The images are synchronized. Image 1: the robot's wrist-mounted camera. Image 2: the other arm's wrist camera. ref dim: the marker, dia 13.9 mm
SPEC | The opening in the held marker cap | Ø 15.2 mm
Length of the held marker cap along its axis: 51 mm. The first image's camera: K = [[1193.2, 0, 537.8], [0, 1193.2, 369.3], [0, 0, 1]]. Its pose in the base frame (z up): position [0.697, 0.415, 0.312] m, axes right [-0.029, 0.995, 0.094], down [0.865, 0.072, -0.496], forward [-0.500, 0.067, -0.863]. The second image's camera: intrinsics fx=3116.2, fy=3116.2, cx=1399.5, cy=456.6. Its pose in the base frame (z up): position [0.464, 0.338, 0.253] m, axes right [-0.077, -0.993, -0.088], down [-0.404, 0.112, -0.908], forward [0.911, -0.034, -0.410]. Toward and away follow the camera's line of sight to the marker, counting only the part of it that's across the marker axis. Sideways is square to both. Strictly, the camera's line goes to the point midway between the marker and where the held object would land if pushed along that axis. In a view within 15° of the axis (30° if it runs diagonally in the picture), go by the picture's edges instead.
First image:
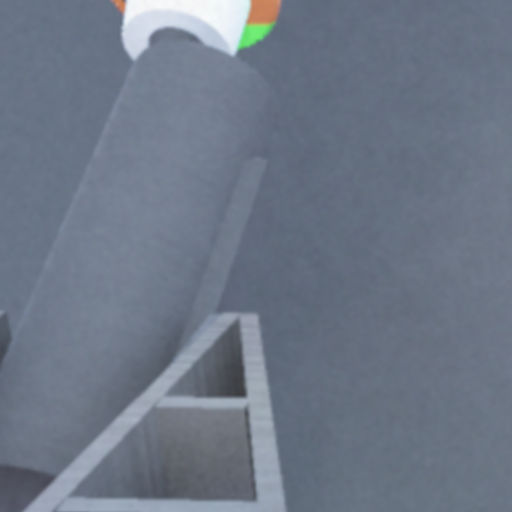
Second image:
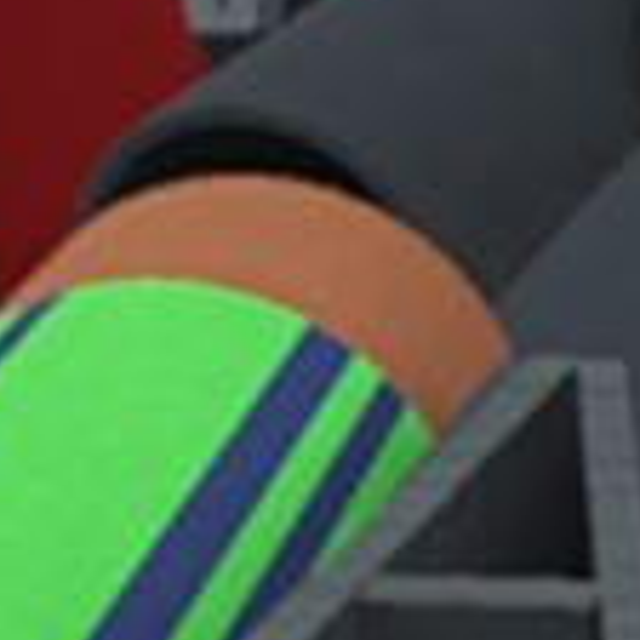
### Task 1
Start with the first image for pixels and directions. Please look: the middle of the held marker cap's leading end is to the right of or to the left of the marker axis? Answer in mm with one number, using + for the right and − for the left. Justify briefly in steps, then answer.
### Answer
Leading end at (208, 93), marker at (168, 86)
Gap along the axis ≈ 1.2 mm
Pushed straight on, it lands at (209, 85)
Its miss has a component of 39.8 px to the right
Scale that way ≈ 9.16 px/mm
Offset = 39.8 / 9.16 = 4.3 mm
Answer: 4.3
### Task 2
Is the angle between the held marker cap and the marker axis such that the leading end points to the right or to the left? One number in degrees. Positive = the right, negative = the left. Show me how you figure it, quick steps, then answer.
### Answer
Leading end at (208, 93)
30 mm back along its center line: (122, 312)
If it were straight, that would be at (159, 316)
The difference has a component of 36.7 px to the left
At about 10.27 px/mm, that's 36.7 / 10.27 = 3.6 mm
Its tail end leans asin(3.6 / 30) = 7° that way, so its leading end points to the right
Answer: 7
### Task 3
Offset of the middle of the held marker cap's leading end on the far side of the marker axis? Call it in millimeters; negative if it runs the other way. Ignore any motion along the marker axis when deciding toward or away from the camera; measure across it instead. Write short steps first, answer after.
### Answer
The first image: leading end at (208, 93), marker at (168, 86)
The second image: leading end at (255, 281), marker at (355, 291)
Let g be the gap along the axis, d the offset away from the first image's camera, and s the offset to the right in the first image
s ≈ 4.4 mm
In the first image it looks -0.4 mm out along the axis: 0.77 g + 0.64 d - 0.01 s = -0.4
In the second image it looks -3.9 mm across the axis (right is positive): 0.87 d - 0.5 s = -3.9
Solving: g = 1.2 mm, d = -2.0 mm
Answer: -2.0
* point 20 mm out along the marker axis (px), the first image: (135, 227)
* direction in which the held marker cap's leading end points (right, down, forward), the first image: [0.16, -0.86, 0.48]
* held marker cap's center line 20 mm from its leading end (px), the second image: (404, 150)
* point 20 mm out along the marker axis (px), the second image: (444, 160)
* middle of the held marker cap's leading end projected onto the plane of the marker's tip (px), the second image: (248, 290)
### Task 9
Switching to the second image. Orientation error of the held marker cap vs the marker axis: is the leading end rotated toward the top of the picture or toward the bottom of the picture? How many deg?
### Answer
0°
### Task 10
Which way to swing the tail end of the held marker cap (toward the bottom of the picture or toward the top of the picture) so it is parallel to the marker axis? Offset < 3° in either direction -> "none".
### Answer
none
